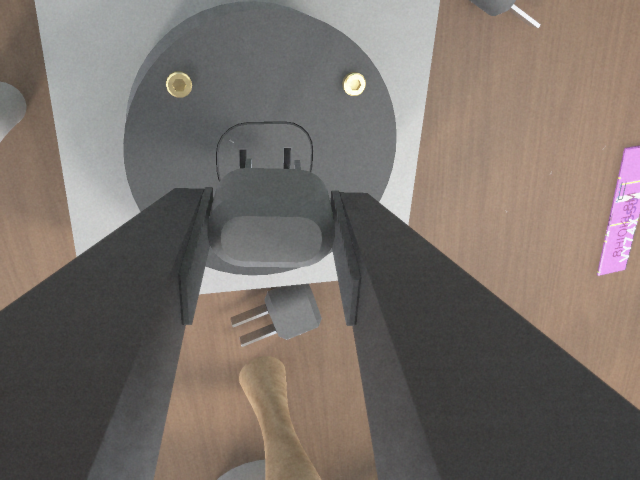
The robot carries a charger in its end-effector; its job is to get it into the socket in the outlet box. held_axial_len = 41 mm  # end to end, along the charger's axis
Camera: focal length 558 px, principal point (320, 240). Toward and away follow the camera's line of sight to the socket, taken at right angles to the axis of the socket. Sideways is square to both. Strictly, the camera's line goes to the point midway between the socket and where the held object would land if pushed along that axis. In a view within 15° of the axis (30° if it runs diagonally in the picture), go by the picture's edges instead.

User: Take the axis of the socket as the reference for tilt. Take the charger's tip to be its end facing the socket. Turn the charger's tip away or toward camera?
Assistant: toward
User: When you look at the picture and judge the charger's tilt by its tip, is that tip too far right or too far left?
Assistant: The tip is too far right.
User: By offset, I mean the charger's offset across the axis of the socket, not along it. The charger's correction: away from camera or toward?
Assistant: Away from the camera.
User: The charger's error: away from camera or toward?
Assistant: Toward the camera.
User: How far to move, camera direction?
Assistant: 1 mm away from the camera.
